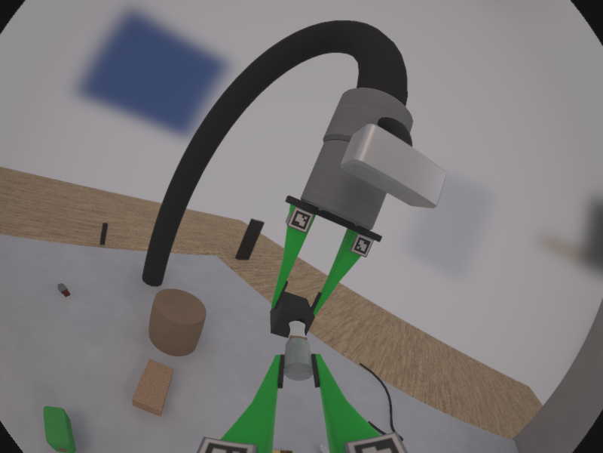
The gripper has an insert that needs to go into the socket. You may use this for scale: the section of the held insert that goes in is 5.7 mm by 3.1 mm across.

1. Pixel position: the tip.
(297, 322)
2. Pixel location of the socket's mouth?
(301, 321)
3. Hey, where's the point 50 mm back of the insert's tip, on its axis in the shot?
(297, 352)
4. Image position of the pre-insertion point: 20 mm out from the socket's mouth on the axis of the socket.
(304, 332)
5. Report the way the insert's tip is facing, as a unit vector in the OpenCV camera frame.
[-0.01, 0.03, 1.00]
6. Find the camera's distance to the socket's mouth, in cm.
19.7 cm
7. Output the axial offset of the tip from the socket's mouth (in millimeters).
4.8 mm
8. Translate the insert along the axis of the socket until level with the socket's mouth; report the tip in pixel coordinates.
(296, 319)
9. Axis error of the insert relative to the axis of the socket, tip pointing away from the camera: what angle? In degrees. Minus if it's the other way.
+8
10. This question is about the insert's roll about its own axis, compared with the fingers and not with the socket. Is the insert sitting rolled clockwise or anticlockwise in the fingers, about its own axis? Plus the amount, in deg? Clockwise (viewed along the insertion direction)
Hard to tell from this view: somewhere between 29° clockwise and 14° anticlockwise. I'd look again from closer, or from another side.
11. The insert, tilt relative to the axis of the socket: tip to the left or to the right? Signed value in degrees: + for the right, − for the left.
+5
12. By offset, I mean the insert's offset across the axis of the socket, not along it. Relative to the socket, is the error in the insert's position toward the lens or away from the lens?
Toward the lens
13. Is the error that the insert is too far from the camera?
No
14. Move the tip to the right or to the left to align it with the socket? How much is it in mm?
Right, 3.7 mm
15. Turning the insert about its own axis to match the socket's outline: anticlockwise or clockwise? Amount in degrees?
Unclear from this view: probably between 44° clockwise and 1° clockwise. I'd look again from closer, or from another side.
